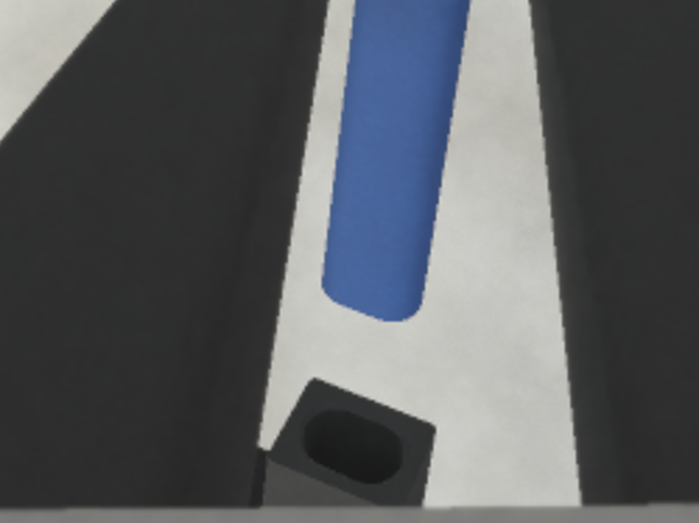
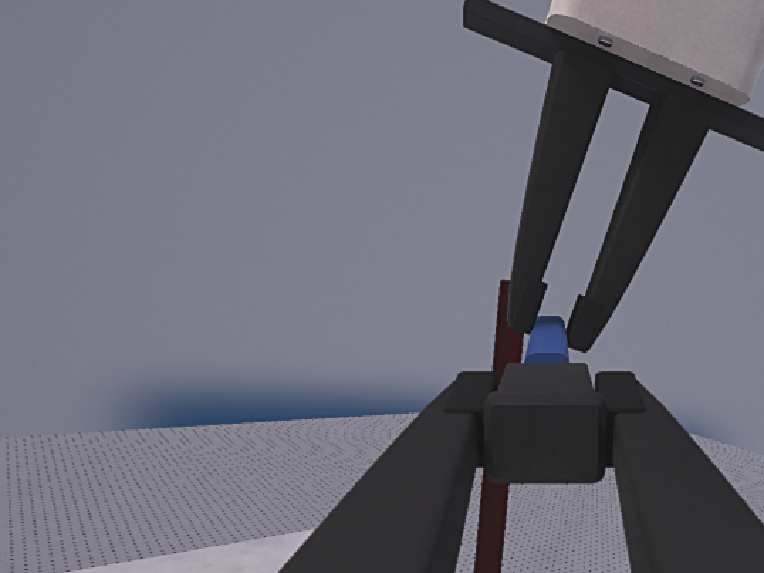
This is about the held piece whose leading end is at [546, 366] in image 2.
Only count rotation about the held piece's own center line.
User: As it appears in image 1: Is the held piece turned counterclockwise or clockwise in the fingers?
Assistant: clockwise

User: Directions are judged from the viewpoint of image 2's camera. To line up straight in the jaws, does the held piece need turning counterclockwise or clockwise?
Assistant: clockwise

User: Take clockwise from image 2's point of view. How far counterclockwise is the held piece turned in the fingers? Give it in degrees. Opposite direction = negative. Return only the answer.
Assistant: +19
